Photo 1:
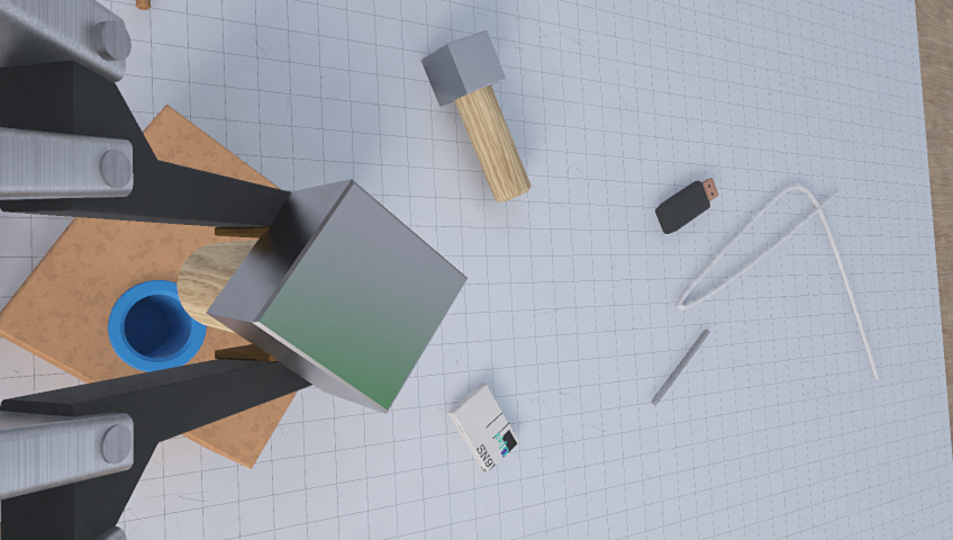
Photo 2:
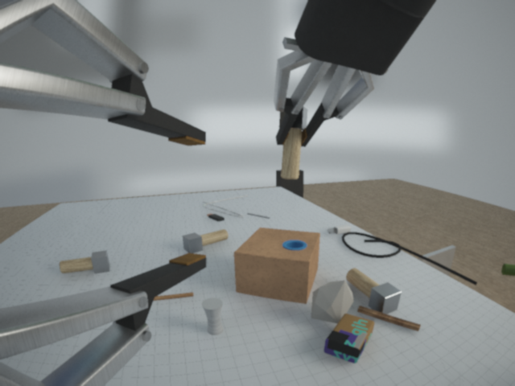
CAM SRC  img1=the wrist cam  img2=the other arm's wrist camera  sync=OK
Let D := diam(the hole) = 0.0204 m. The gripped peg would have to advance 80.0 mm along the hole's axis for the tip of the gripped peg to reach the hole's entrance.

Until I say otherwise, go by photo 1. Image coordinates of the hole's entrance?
[159, 326]

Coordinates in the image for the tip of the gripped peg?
[219, 284]

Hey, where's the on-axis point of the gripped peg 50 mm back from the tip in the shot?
[299, 292]

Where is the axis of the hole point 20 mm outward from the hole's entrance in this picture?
[173, 325]

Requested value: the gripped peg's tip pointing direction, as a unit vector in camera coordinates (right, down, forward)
[-0.56, -0.01, 0.83]

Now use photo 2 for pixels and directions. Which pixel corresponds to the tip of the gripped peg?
[289, 178]

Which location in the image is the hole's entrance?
[294, 244]

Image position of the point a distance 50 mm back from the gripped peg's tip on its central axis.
[292, 132]

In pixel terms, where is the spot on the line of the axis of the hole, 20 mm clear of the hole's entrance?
[295, 228]

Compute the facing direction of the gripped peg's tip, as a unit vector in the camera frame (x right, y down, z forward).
[-0.06, 0.98, 0.18]

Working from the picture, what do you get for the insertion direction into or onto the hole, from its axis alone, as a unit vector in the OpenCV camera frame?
[0.02, 0.98, 0.21]

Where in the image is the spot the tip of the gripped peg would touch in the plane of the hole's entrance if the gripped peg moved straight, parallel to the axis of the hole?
[288, 246]

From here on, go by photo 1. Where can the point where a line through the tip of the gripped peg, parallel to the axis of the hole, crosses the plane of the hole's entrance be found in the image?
[150, 299]

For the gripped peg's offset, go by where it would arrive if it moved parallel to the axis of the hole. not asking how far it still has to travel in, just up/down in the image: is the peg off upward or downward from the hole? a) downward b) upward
b

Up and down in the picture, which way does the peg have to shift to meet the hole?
Down

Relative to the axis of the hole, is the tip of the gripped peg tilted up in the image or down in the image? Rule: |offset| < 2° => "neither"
Up

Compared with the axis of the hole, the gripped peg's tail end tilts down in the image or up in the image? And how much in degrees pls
Down, 5°

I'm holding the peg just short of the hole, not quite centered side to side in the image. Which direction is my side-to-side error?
Leftward.

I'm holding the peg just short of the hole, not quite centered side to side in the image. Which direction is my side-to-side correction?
Rightward.

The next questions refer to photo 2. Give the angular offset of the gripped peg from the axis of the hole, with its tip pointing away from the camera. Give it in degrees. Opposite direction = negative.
-2

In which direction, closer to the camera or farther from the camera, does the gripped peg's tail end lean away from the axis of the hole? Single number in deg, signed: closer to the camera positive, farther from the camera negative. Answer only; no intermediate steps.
-2
